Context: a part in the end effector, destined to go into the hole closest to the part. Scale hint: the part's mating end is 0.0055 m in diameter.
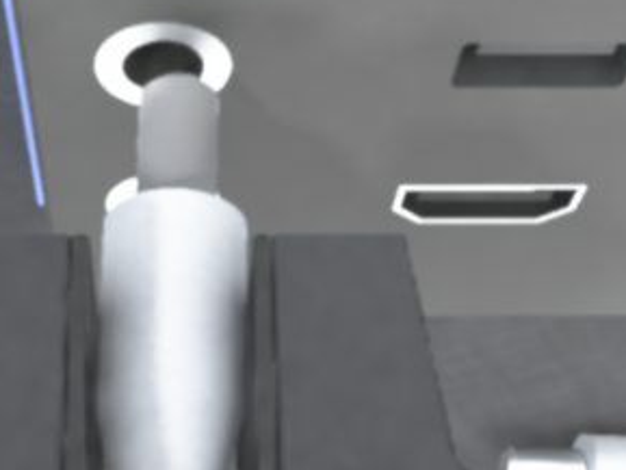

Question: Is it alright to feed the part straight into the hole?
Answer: Not yet. Move the part 1 mm left. Then push it straight in.
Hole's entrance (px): (163, 66)
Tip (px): (179, 89)
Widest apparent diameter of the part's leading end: 55 px
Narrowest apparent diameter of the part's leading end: 33 px
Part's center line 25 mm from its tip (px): (169, 421)
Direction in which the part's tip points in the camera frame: [0.03, -0.94, 0.35]
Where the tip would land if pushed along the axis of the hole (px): (179, 66)
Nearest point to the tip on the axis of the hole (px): (163, 89)
